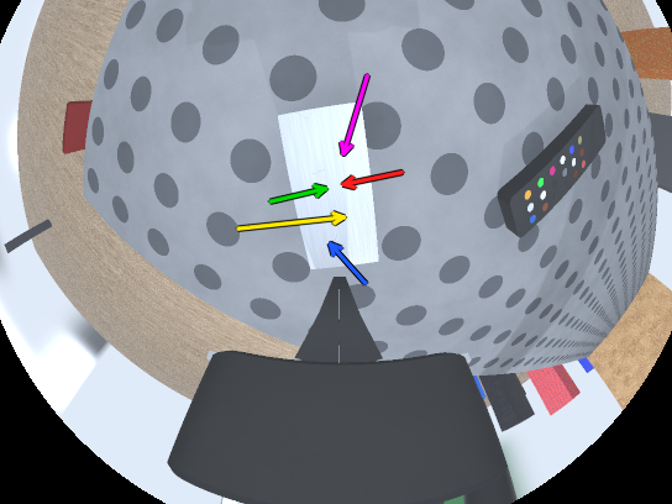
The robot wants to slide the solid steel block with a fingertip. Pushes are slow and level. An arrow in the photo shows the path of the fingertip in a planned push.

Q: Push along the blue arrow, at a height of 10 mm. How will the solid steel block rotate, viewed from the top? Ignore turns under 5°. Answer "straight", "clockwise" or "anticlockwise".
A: clockwise
